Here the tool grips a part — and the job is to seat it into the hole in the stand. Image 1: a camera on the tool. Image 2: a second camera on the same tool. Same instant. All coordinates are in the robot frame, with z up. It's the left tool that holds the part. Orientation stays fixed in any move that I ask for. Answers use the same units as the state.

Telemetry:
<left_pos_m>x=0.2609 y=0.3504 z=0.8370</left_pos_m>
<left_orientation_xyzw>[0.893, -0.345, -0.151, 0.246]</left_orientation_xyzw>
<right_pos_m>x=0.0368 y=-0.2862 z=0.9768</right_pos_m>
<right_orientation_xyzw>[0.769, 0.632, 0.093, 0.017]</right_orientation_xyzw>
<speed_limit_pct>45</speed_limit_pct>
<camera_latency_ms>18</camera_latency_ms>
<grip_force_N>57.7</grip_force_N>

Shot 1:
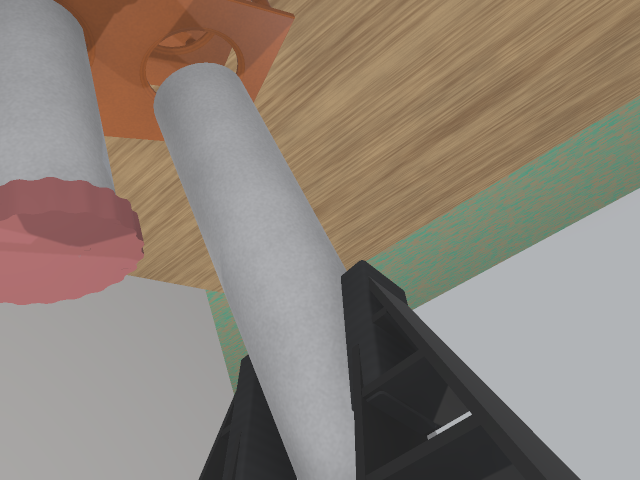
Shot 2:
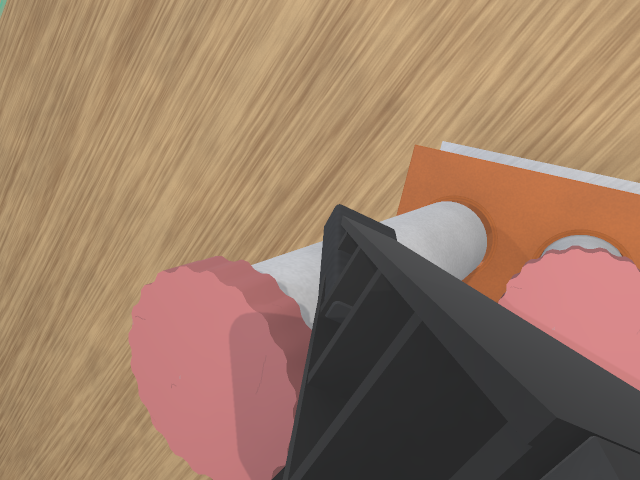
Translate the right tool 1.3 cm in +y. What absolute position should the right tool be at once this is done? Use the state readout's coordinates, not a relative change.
x=0.0368 y=-0.2732 z=0.9768
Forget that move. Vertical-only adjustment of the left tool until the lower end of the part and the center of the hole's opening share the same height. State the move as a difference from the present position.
x=0.0000 y=0.0000 z=-0.0119
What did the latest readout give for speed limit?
45%
